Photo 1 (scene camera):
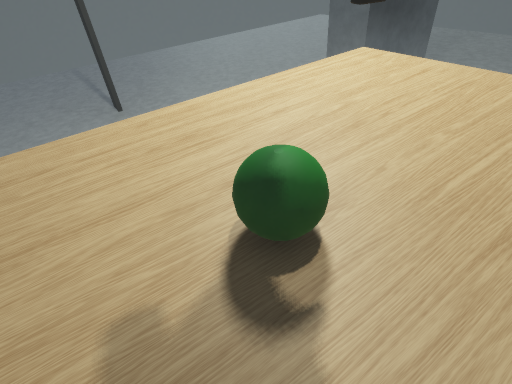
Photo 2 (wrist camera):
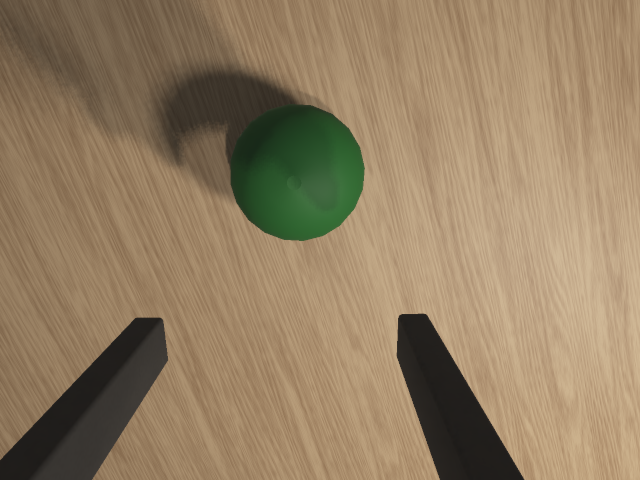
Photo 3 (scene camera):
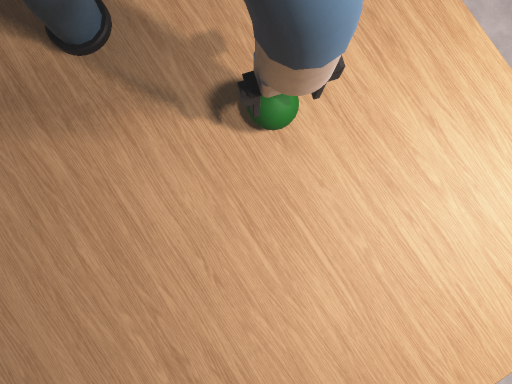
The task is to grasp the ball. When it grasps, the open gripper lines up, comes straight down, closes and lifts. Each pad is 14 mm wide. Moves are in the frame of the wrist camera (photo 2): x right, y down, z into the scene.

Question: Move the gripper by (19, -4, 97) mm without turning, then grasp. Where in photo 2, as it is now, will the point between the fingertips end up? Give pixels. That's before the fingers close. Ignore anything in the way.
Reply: (337, 283)

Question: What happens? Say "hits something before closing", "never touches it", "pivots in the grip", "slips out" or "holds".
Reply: never touches it

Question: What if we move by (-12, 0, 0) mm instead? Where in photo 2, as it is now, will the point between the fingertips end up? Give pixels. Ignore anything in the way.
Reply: (237, 337)

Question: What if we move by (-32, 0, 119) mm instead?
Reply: (244, 287)

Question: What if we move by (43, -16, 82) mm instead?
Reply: (390, 262)

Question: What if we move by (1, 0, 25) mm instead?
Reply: (293, 319)

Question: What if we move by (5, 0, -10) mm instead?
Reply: (299, 347)

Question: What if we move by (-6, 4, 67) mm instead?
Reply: (282, 309)

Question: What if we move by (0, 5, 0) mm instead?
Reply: (281, 357)

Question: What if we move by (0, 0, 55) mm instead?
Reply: (294, 305)
